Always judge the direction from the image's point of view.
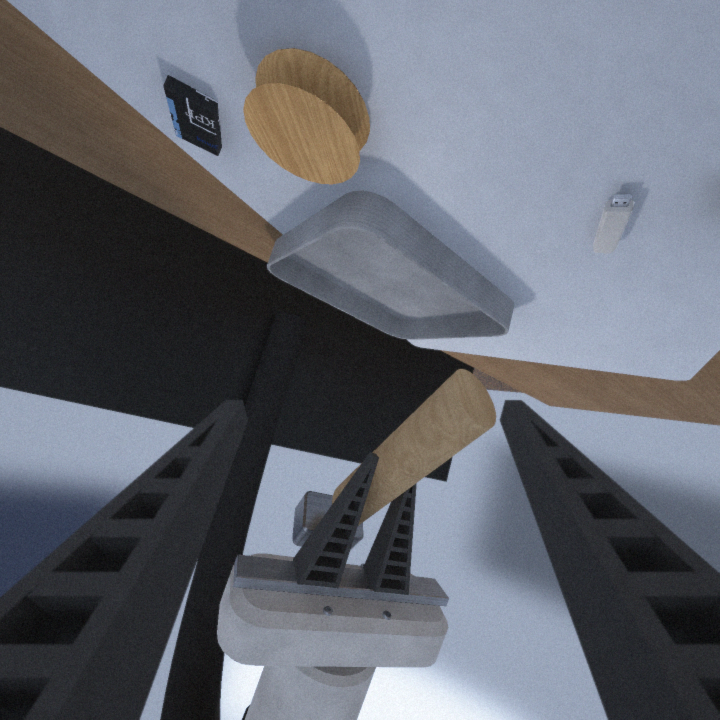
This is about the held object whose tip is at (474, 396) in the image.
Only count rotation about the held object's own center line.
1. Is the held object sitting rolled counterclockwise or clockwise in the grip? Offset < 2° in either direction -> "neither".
counterclockwise
